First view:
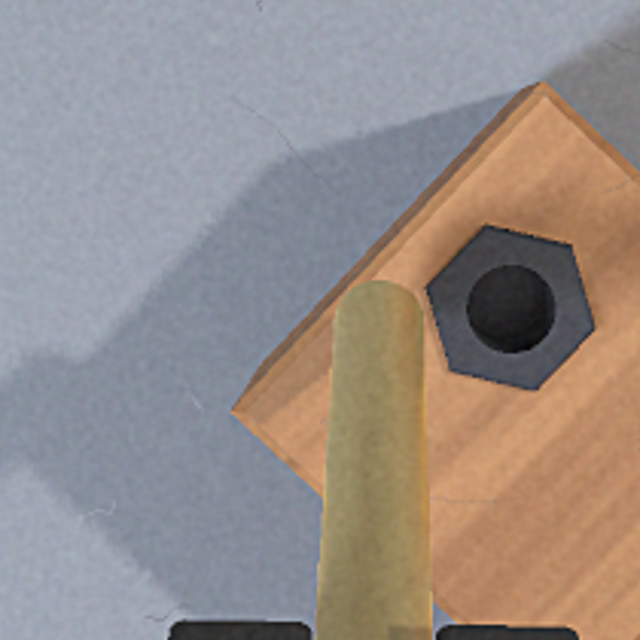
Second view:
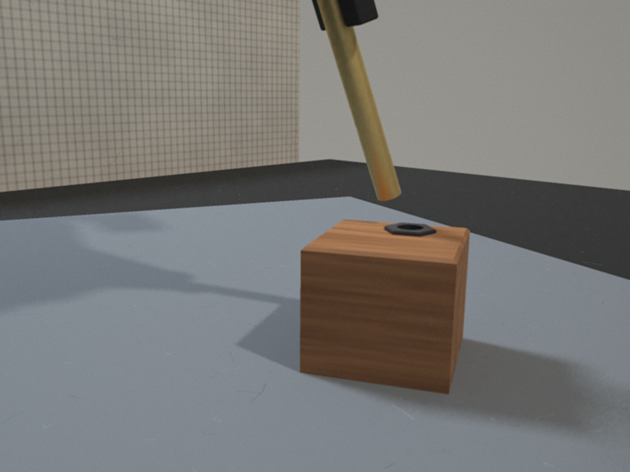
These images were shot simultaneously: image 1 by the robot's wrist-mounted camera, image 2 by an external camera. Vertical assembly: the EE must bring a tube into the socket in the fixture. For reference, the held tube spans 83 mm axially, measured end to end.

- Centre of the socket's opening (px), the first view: [511, 309]
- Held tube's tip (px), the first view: [379, 320]
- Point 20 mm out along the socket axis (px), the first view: [523, 330]
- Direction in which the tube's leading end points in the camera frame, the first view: [0.02, -0.44, 0.90]
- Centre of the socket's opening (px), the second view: [410, 227]
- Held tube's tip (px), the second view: [389, 195]
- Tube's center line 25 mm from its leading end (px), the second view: [368, 125]
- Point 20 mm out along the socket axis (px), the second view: [412, 165]
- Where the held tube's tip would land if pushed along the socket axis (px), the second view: [388, 220]
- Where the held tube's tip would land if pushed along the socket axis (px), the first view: [380, 312]

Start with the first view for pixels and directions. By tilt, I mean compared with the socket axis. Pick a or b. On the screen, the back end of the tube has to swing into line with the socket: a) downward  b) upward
b

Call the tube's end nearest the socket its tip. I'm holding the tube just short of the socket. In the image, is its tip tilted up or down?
Up

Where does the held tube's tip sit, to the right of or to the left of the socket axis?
Left

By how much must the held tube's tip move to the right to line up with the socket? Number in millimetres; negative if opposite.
13

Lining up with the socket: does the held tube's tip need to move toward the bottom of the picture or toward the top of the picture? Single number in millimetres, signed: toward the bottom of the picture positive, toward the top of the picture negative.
0

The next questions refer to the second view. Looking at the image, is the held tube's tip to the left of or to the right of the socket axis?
Left

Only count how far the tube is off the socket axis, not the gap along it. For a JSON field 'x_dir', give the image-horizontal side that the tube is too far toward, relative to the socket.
left

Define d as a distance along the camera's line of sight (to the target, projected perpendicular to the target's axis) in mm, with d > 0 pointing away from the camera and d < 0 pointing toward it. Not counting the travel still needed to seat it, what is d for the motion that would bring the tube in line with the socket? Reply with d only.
-10

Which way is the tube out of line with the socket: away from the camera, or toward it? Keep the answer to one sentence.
It is out of line away from the camera.

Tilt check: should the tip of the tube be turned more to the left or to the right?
left
